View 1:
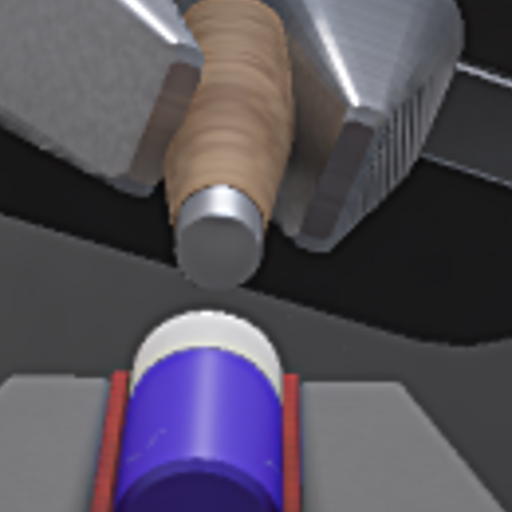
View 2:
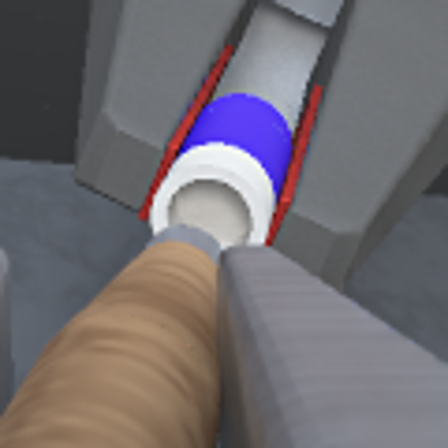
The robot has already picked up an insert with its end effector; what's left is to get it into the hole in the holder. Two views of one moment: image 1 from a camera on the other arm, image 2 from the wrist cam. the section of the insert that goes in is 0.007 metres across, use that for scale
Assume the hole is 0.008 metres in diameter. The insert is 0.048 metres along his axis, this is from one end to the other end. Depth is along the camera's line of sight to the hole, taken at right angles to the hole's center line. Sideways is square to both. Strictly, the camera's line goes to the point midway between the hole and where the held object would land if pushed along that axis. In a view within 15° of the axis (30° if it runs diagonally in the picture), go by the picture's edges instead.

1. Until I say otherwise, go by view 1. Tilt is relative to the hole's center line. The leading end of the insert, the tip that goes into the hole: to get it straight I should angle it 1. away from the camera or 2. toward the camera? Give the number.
2

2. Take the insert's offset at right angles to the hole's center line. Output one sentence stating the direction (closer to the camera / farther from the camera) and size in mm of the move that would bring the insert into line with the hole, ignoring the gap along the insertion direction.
Move it 3.2 mm farther from the camera.

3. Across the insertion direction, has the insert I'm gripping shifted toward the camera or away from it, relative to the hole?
It has shifted toward the camera.

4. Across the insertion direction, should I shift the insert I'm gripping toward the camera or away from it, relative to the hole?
I should shift it away from the camera.
